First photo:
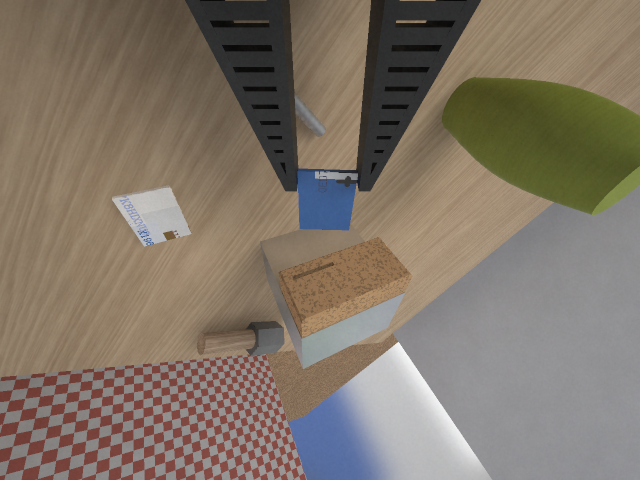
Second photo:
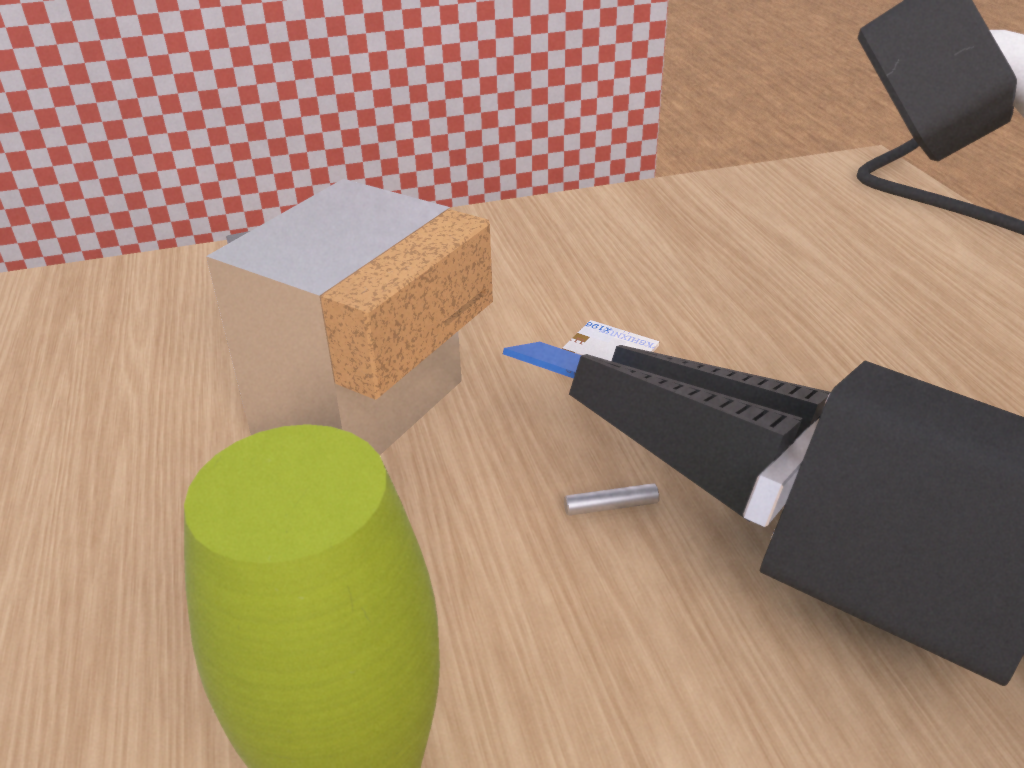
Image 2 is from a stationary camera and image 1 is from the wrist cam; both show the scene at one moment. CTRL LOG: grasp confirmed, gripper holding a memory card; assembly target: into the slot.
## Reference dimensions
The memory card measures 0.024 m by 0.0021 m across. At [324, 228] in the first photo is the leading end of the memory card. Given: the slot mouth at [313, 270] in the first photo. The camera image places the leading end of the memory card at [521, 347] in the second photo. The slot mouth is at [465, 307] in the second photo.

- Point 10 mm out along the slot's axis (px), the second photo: [490, 315]
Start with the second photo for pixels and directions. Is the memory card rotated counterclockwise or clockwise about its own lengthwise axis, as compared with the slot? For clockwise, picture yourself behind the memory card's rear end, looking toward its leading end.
Clockwise
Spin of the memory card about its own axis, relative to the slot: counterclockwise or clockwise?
Clockwise
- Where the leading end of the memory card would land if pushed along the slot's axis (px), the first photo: [322, 262]
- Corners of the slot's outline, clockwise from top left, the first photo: [292, 276], [332, 261], [334, 265], [293, 280]
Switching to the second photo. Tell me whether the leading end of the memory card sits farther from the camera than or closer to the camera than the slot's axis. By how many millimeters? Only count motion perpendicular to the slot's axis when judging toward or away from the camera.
3 mm closer
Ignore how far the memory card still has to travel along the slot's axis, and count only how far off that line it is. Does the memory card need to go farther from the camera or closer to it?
Farther from the camera, by 3 mm.
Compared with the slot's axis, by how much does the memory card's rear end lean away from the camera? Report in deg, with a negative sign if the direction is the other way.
0
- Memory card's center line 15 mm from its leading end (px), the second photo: [561, 361]
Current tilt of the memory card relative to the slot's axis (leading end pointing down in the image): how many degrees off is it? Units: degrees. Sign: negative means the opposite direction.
0
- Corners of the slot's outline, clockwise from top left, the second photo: [444, 321], [485, 287], [485, 294], [444, 327]
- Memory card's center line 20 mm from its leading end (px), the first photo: [326, 195]
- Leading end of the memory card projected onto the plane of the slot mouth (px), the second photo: [454, 325]
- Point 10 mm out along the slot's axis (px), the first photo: [314, 259]
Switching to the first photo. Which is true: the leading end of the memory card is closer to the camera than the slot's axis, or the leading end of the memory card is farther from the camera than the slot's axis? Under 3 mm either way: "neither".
Farther
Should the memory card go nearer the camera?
Yes
